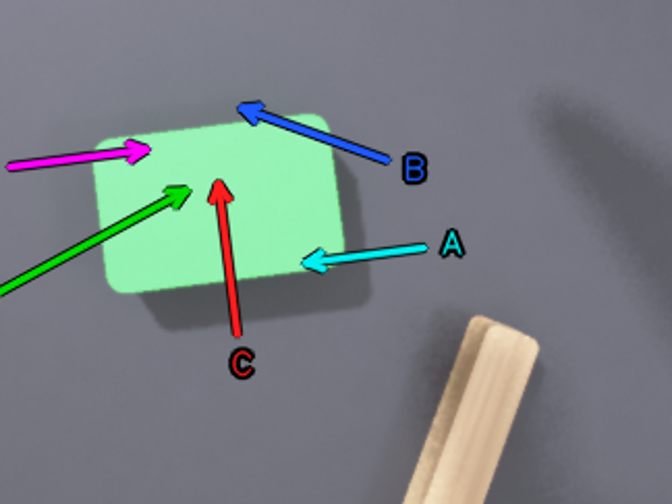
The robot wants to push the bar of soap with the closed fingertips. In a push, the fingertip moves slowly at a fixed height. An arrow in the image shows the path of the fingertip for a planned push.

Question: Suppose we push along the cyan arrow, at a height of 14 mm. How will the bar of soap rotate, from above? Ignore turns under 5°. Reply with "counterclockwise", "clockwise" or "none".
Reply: clockwise
